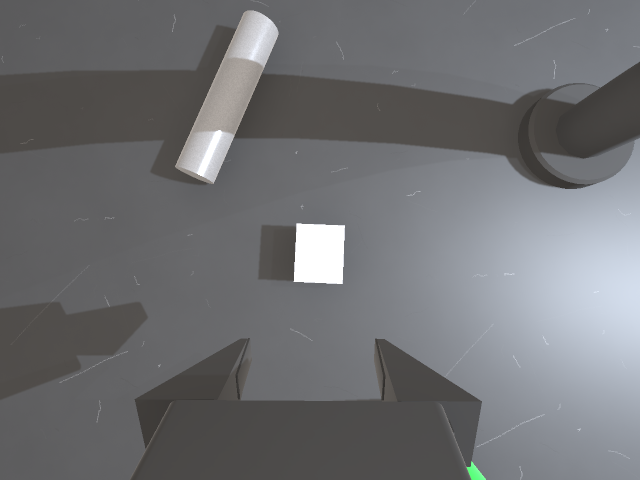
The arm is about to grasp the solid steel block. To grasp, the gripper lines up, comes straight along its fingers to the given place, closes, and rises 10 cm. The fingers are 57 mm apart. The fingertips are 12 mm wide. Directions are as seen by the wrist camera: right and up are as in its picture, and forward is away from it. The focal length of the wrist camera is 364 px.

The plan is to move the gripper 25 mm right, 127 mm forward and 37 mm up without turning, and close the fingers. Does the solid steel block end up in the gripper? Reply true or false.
false

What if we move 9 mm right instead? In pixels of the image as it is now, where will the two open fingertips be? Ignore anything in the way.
(271, 349) and (394, 349)

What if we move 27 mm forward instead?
(260, 333) and (366, 334)

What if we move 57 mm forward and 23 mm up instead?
(268, 283) and (360, 283)

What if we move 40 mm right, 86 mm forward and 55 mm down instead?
(332, 391) and (413, 391)
